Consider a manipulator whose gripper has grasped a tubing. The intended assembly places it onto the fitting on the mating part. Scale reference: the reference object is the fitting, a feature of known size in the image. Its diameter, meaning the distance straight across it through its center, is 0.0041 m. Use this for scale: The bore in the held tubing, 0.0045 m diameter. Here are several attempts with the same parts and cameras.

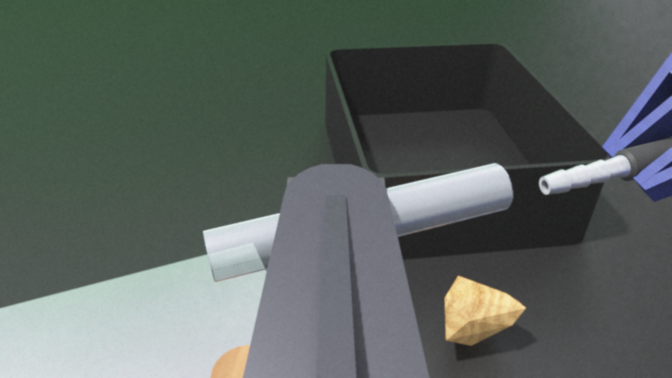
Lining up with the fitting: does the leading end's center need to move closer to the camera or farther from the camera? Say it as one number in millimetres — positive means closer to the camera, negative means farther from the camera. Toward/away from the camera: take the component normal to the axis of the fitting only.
2.0

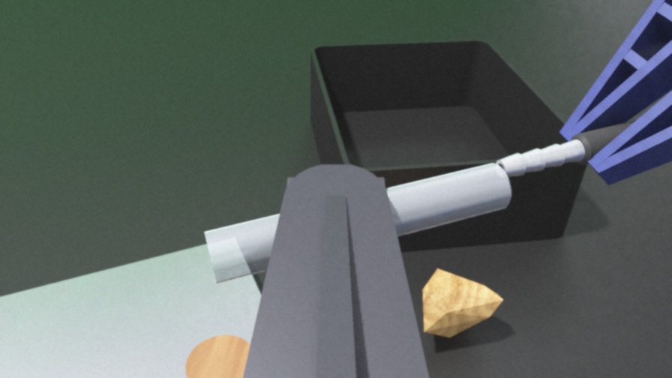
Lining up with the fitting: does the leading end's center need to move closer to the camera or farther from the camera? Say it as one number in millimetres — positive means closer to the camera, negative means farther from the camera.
-0.2

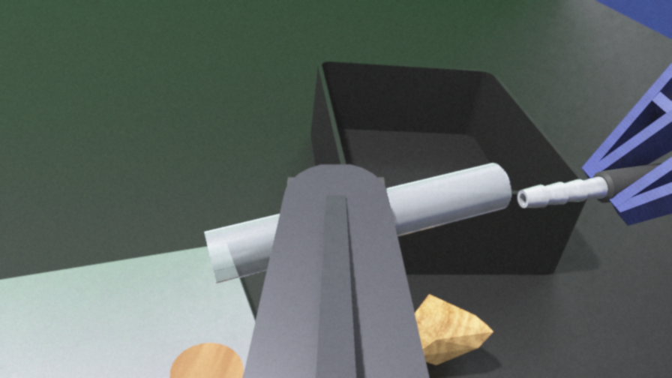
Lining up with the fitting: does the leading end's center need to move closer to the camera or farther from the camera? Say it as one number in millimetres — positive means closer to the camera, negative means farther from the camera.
1.6

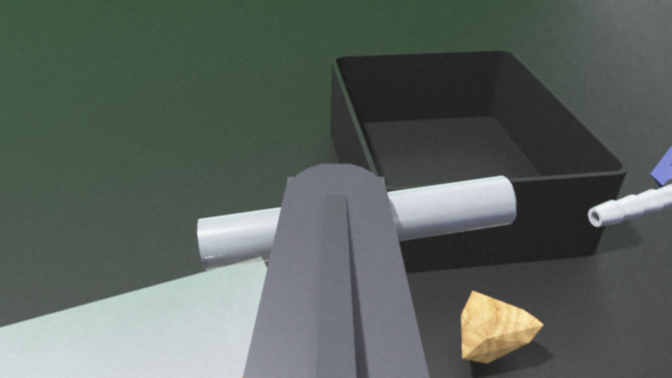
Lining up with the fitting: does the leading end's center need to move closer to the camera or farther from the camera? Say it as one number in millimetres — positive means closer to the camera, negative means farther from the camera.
4.8

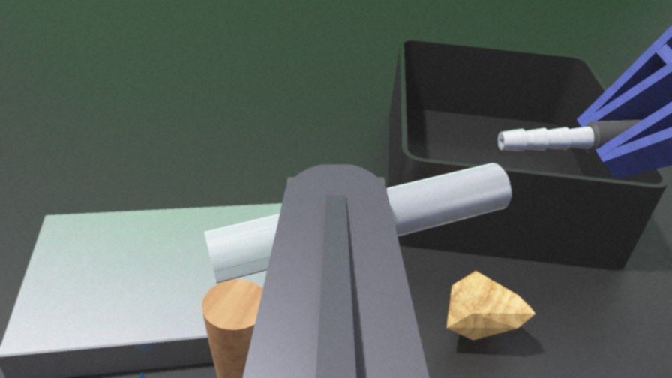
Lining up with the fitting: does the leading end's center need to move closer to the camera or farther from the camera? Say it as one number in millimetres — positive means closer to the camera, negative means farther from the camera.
-1.0

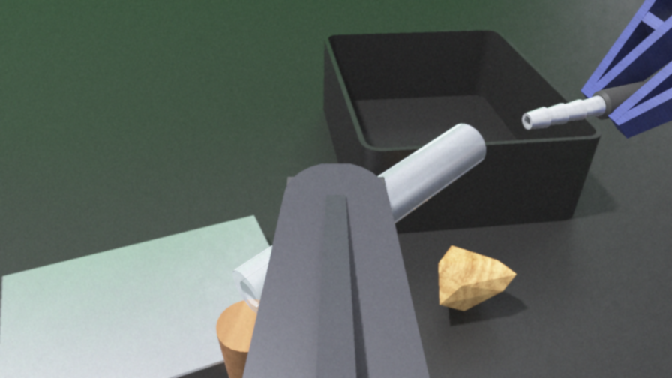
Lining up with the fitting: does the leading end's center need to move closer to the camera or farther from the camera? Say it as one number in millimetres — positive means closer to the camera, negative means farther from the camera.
1.9
